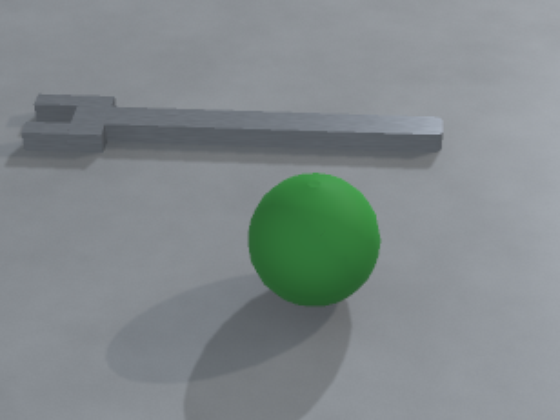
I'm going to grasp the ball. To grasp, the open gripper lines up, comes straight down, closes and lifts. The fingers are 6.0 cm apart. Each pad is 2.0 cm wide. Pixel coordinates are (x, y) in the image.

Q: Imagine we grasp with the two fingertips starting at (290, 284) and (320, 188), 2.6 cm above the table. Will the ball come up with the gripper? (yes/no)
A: yes
